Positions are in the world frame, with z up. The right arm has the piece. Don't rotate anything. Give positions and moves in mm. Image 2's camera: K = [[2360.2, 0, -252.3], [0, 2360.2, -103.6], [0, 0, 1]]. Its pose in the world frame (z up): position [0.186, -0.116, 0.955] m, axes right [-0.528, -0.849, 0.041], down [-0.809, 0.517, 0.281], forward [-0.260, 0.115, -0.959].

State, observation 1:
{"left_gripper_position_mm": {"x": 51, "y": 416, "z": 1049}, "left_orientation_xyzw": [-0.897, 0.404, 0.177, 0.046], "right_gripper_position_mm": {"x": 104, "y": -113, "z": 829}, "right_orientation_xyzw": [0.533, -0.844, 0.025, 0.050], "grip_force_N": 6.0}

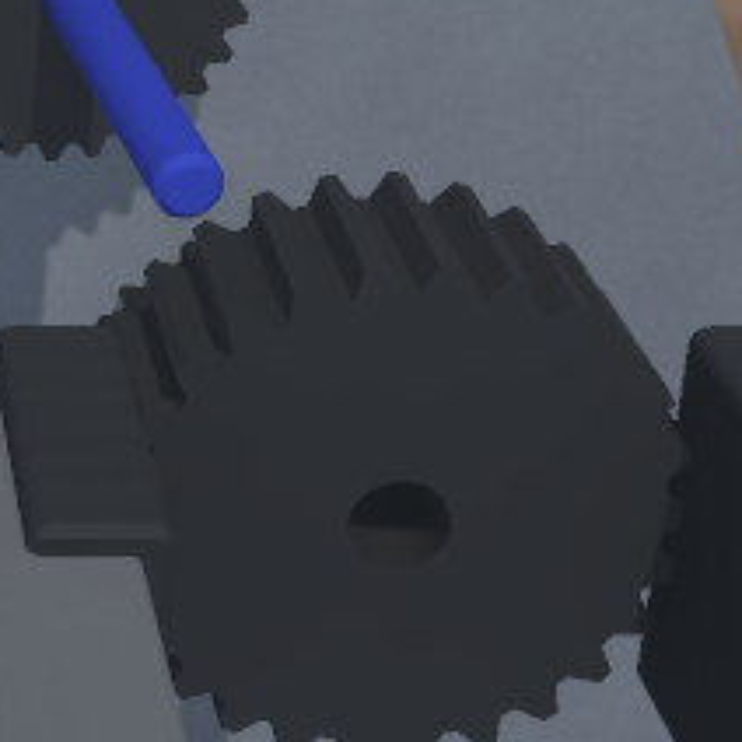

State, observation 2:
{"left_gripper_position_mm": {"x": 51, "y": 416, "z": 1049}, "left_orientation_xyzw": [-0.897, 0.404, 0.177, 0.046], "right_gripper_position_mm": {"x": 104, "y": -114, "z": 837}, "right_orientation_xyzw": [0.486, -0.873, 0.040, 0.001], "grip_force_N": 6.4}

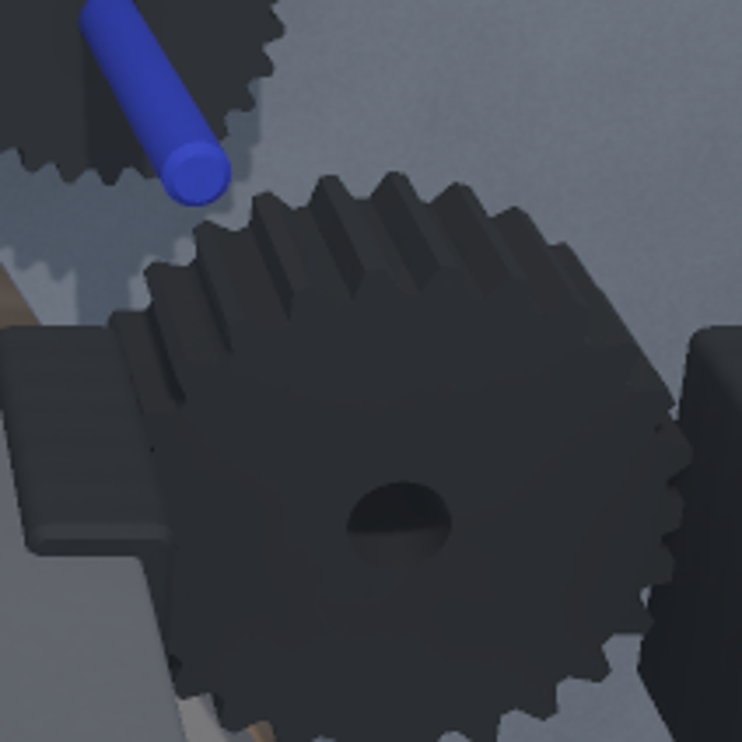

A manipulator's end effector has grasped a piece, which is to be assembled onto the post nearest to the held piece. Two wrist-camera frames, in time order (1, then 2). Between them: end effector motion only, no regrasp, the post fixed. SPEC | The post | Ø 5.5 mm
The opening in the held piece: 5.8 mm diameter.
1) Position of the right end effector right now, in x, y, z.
{"x": 104, "y": -114, "z": 837}
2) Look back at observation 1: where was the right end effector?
{"x": 104, "y": -113, "z": 829}
